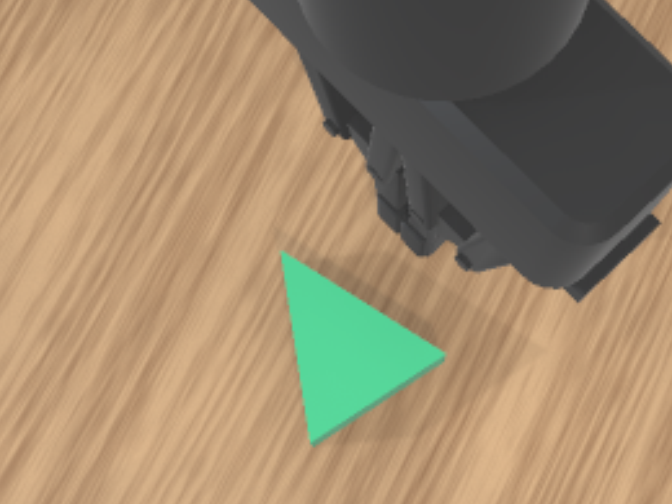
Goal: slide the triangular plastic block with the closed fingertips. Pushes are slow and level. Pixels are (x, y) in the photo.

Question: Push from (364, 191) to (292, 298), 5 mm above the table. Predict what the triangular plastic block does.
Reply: It slides, and turns counterclockwise by about 30° (seen from above).
